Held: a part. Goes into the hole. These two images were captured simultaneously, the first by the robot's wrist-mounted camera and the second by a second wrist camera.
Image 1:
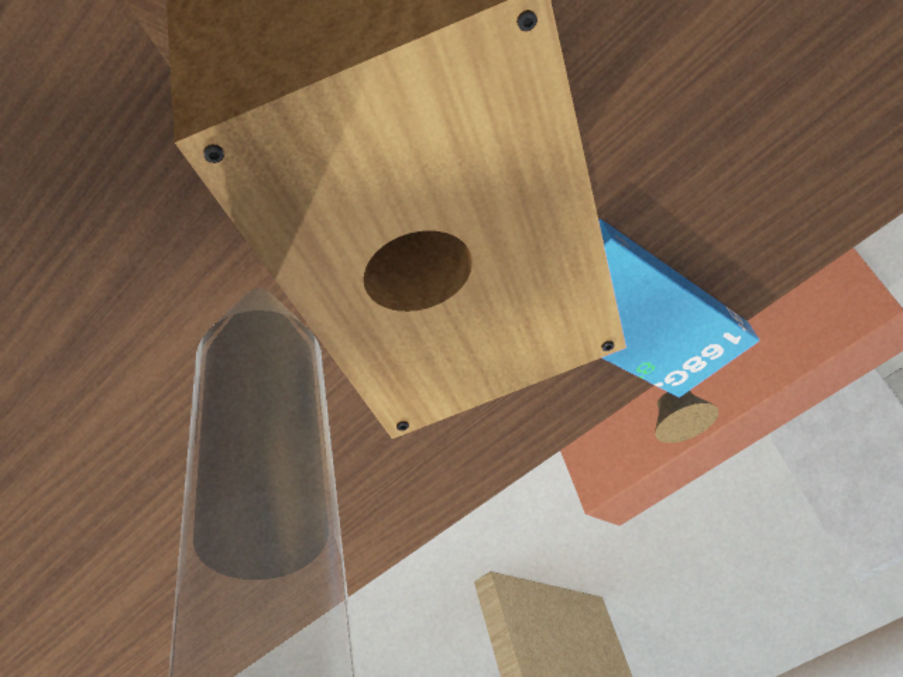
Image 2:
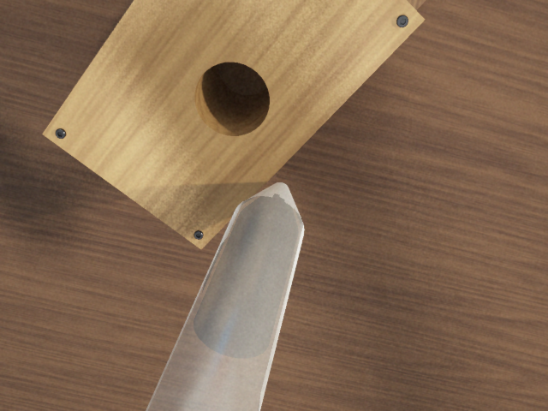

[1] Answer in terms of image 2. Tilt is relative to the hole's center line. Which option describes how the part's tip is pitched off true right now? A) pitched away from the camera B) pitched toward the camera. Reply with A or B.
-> B
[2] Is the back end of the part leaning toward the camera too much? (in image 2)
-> No
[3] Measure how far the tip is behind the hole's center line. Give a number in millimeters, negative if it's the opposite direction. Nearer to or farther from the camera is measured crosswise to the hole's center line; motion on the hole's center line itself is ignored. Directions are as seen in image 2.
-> 31
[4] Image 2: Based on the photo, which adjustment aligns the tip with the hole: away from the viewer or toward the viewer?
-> Toward
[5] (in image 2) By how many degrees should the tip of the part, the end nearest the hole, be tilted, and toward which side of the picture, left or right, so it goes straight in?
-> 7° to the left
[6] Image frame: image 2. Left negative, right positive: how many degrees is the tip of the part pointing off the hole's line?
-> 7°
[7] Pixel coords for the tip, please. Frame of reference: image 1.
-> x=259, y=299
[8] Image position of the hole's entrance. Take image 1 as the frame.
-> x=418, y=272
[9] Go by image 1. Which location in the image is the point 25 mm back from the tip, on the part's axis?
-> x=259, y=363
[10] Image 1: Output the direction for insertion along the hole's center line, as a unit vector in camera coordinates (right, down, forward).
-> [-0.24, -0.74, 0.62]
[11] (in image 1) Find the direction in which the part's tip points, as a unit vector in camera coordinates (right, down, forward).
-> [-0.19, -0.59, 0.78]
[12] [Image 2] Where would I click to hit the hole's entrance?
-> x=232, y=100
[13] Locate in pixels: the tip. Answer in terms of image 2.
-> x=280, y=189
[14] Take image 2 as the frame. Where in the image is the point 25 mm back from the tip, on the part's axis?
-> x=267, y=227
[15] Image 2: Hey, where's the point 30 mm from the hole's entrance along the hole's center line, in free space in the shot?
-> x=221, y=126
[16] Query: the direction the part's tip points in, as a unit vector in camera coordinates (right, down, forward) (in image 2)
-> [0.20, -0.59, 0.78]
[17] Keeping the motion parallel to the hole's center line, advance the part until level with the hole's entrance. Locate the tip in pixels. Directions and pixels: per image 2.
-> x=280, y=186
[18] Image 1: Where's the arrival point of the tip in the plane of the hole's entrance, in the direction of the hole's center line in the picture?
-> x=258, y=293
